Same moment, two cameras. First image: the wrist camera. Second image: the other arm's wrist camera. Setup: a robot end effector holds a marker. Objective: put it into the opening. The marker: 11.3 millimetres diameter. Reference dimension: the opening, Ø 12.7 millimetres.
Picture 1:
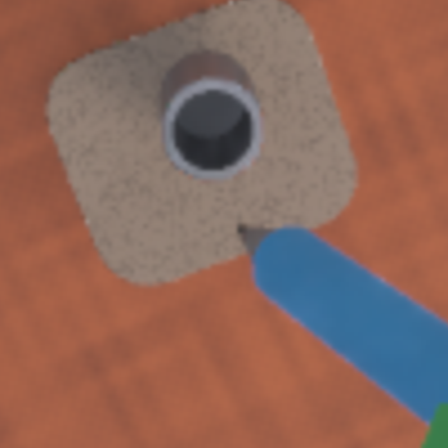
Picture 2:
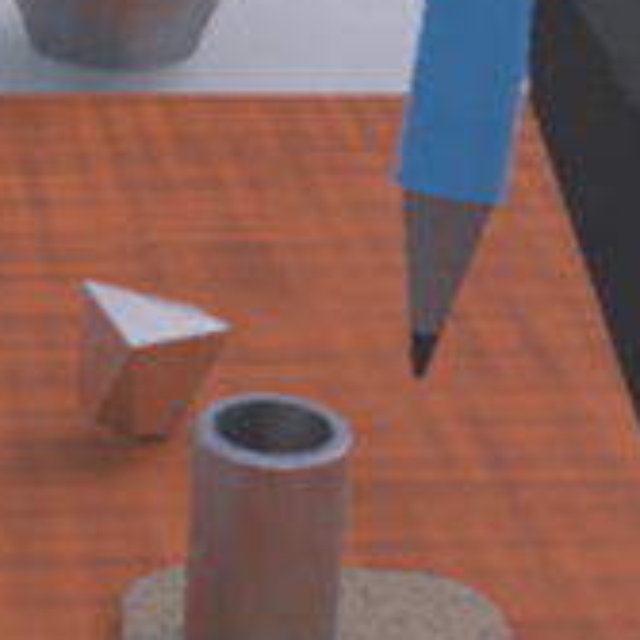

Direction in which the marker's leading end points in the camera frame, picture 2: [-0.16, 0.99, 0.02]
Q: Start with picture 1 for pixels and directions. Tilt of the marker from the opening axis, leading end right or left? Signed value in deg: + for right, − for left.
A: -18
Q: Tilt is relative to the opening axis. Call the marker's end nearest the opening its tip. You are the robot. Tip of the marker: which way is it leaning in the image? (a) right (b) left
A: b
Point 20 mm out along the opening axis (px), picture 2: x=285, y=250
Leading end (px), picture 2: x=417, y=377
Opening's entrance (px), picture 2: x=273, y=427
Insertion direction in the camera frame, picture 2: [-0.03, 0.95, 0.30]
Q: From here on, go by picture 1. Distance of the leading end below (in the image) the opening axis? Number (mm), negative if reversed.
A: 14.0
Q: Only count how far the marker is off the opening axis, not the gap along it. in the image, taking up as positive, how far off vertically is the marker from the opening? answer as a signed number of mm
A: -14.0 mm
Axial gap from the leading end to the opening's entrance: 6.7 mm
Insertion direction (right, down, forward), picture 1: [-0.28, -0.26, 0.92]
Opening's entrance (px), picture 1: x=212, y=130
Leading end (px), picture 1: x=240, y=228
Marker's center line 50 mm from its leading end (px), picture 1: x=381, y=332
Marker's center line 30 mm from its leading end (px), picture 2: x=465, y=91
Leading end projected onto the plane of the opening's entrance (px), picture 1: x=238, y=217
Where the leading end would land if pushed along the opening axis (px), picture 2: x=412, y=436
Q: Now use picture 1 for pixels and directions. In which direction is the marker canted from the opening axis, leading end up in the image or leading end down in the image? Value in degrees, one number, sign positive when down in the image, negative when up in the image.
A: -3
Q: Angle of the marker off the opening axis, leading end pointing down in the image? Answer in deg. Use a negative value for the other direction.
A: -3
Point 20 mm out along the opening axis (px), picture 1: x=218, y=158
